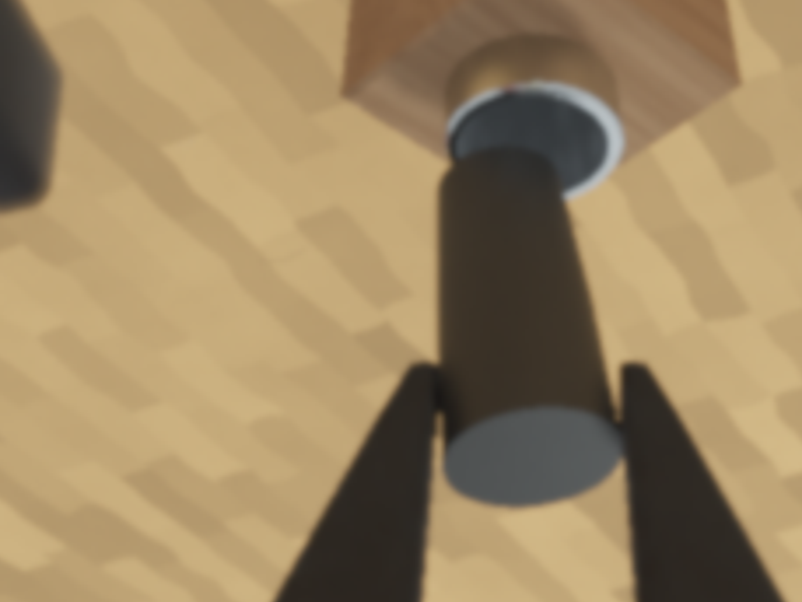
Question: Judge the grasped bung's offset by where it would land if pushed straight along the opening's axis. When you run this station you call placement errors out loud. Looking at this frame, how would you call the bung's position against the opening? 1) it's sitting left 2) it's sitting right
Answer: 1
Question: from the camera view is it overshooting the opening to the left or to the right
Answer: to the left
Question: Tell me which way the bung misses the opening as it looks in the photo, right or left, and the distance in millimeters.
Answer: Left, 4.2 millimeters
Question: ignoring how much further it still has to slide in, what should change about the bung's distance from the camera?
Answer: make it closer
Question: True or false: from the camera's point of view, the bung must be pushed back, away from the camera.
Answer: False
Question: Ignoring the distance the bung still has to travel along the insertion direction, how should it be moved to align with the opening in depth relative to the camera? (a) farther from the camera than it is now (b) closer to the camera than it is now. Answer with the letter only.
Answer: b
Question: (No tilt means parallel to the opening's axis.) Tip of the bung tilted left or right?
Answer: Left
